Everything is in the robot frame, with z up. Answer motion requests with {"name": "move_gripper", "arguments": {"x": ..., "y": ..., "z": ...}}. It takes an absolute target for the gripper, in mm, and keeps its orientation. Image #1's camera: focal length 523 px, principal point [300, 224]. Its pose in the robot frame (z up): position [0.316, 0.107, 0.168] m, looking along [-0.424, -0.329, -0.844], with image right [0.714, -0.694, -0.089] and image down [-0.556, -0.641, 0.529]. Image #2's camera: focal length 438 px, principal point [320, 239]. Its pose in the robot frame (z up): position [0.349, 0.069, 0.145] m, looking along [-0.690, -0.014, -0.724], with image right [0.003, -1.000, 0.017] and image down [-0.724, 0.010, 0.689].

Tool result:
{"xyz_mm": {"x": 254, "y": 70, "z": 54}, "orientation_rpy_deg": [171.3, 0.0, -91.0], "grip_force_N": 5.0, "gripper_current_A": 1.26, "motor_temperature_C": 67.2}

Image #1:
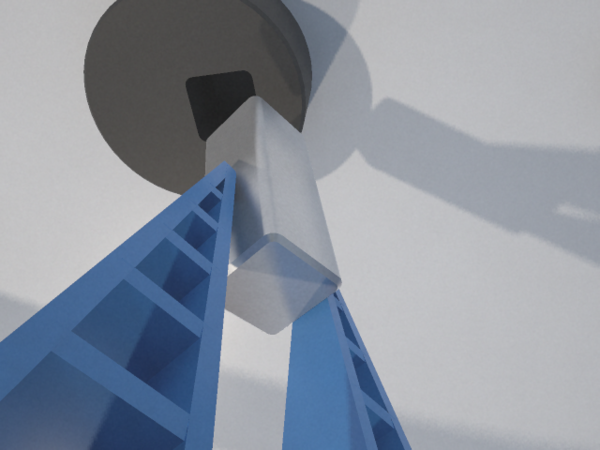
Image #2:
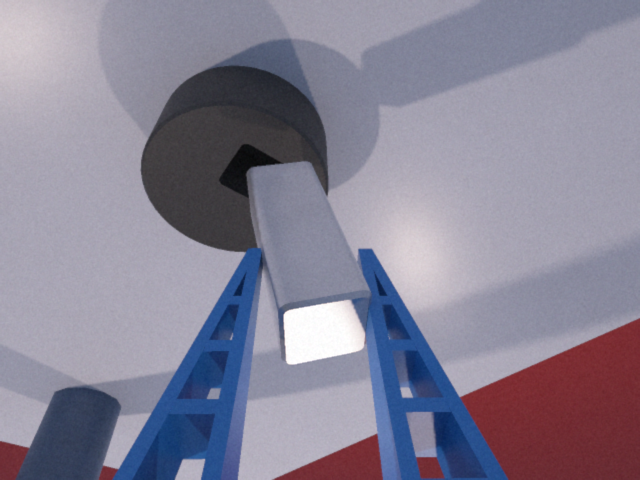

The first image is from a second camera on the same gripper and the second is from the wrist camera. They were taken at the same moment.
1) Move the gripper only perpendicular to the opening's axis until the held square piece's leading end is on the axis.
{"name": "move_gripper", "arguments": {"x": 246, "y": 82, "z": 54}}
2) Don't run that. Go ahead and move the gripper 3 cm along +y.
{"name": "move_gripper", "arguments": {"x": 254, "y": 100, "z": 54}}
